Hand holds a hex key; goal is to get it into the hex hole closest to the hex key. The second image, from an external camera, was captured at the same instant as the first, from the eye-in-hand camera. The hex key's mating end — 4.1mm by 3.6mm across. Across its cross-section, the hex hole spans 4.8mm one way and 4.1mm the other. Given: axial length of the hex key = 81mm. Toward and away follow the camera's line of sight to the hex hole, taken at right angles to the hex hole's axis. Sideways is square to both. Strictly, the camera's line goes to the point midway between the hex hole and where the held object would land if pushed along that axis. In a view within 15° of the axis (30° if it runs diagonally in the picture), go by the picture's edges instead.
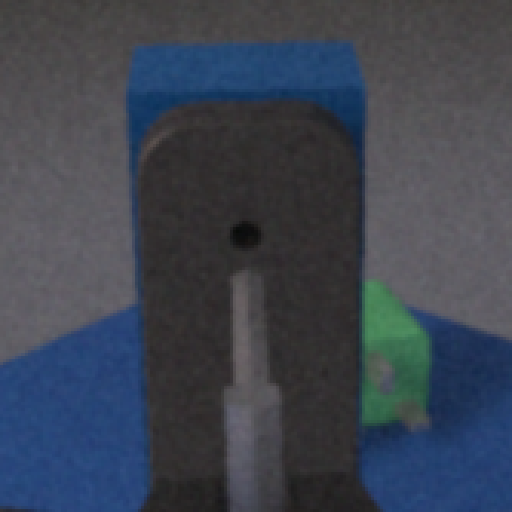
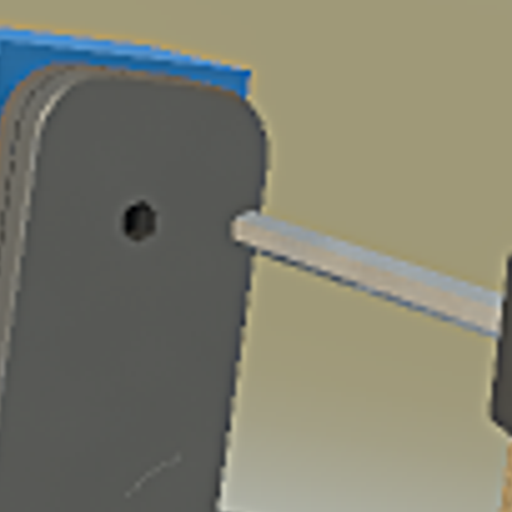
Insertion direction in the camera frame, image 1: [-0.02, -0.39, 0.92]
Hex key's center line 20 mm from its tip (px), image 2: (352, 265)
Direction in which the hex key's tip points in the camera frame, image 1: [-0.02, -0.39, 0.92]
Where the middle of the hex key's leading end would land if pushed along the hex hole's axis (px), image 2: (143, 193)
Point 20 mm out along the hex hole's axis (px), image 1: (247, 298)
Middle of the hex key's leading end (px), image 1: (247, 282)
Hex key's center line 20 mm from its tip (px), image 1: (250, 359)
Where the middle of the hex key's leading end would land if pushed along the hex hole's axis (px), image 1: (244, 213)
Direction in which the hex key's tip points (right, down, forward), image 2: [-0.35, -0.04, 0.94]
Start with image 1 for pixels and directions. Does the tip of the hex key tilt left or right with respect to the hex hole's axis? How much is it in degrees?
0°
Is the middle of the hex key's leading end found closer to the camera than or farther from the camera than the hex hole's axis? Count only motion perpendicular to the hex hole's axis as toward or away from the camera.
Closer
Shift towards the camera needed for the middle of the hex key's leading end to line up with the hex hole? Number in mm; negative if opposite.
-3.2
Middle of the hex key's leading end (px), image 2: (247, 229)
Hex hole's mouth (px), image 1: (245, 235)
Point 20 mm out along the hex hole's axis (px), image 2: (230, 255)
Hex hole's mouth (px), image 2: (139, 222)
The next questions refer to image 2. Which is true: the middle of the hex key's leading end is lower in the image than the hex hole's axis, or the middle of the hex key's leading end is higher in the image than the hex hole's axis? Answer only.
Higher
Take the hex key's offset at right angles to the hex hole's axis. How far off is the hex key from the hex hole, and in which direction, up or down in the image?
3.1 mm up
